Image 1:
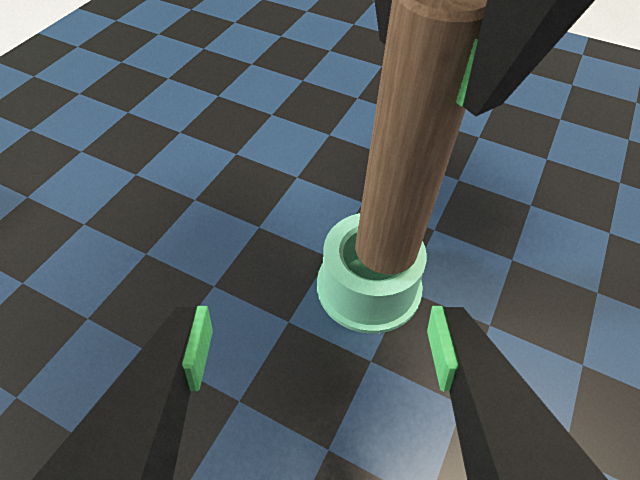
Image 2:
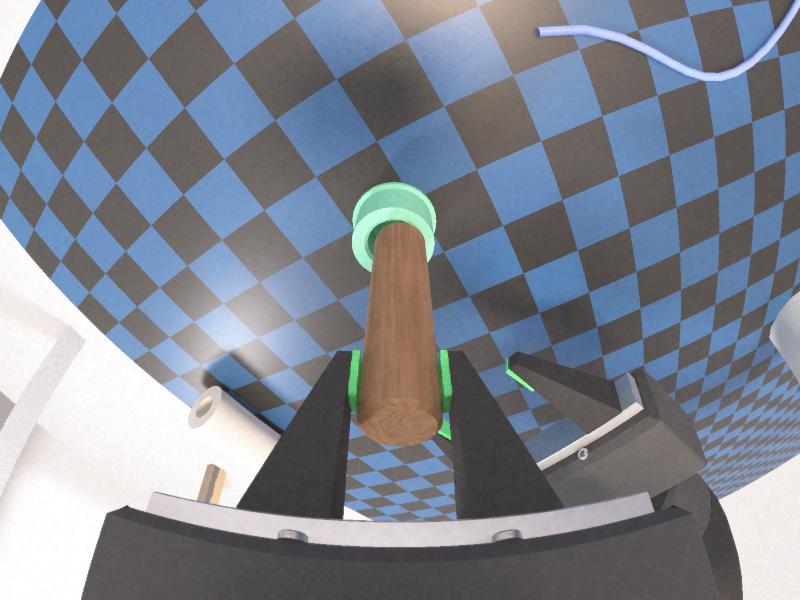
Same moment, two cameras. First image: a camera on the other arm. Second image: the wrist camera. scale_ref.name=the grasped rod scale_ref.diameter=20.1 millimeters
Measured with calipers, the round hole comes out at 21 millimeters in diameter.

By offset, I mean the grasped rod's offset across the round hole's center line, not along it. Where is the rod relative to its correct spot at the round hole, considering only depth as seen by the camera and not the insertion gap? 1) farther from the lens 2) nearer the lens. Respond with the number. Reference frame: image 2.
2
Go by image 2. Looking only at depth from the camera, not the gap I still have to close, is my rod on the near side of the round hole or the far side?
It's on the near side.
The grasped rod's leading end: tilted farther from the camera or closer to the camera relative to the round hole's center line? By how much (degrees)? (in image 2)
1° farther
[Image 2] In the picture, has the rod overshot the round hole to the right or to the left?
It has overshot to the right.
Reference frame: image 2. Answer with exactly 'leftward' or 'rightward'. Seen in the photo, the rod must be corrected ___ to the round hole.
leftward
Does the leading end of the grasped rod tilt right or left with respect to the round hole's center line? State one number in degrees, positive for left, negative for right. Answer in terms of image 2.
+1
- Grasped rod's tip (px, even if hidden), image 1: (386, 250)
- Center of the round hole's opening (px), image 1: (374, 251)
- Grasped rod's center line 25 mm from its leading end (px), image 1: (398, 198)
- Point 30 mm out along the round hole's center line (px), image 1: (385, 188)
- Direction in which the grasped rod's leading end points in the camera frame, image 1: [-0.03, 0.60, 0.80]
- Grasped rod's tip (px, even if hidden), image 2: (399, 243)
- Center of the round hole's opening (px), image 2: (393, 244)
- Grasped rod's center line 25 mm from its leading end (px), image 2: (399, 279)
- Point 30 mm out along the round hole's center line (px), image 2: (390, 289)
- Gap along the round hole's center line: 2.3 mm
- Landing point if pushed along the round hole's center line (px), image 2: (400, 240)
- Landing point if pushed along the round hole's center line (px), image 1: (385, 254)
